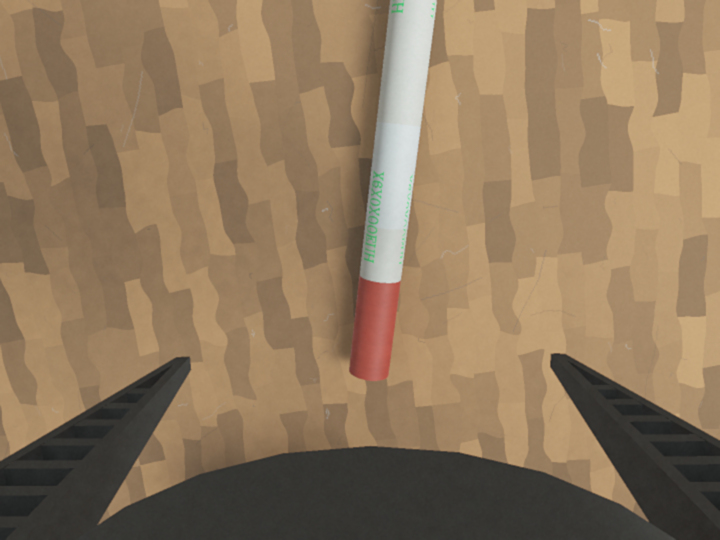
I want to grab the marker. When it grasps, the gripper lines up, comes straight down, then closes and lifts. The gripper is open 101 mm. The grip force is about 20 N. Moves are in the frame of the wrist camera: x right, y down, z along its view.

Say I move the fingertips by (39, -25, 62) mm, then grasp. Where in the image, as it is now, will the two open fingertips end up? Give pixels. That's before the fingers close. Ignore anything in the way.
(336, 274) and (598, 271)

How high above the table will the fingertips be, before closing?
8 mm

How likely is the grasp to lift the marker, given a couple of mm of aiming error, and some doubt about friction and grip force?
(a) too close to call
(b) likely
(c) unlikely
a

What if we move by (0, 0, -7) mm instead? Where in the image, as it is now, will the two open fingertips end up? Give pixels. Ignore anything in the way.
(183, 367) and (558, 363)

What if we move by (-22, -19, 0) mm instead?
(111, 294) and (470, 291)

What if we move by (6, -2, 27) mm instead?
(233, 343) and (543, 341)

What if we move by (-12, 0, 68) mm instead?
(209, 336) and (464, 333)

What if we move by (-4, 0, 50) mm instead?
(220, 341) and (496, 339)

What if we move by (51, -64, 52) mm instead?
(368, 168) and (643, 164)

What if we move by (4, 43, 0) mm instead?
(203, 515) and (563, 513)

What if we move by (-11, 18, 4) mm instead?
(155, 422) and (507, 419)
